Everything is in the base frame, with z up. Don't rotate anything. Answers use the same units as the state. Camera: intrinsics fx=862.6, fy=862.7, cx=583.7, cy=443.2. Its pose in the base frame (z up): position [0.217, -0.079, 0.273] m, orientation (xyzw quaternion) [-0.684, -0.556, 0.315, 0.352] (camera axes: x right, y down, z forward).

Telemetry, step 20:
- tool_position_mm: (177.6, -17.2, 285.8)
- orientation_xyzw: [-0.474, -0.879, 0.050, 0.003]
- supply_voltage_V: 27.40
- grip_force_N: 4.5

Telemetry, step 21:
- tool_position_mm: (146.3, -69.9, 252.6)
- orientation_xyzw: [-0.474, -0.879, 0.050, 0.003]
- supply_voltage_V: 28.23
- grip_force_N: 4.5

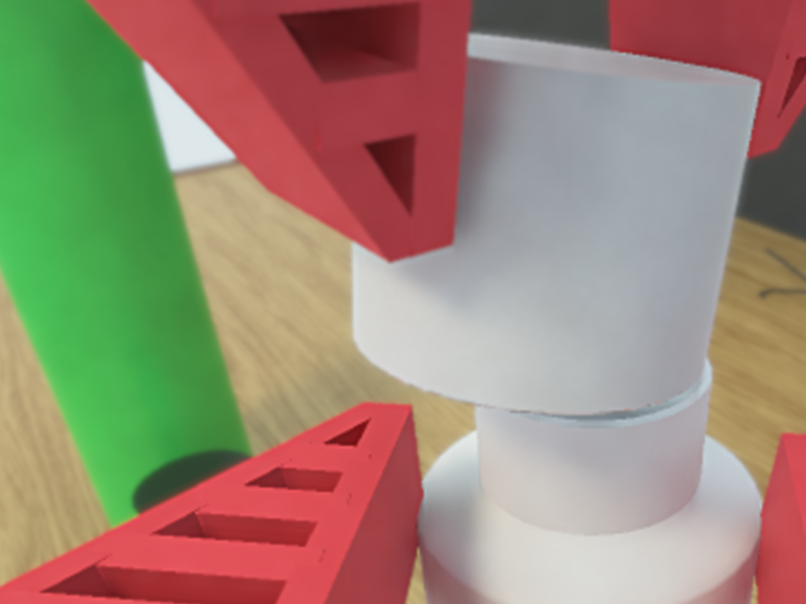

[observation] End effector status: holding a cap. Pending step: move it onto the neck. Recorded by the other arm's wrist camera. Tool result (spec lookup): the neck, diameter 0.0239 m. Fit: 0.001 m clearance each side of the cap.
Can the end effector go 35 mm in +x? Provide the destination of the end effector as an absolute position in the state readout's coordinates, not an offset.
(181.3, -69.9, 252.6)
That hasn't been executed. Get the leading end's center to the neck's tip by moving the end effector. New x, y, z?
(139.7, -63.4, 246.2)
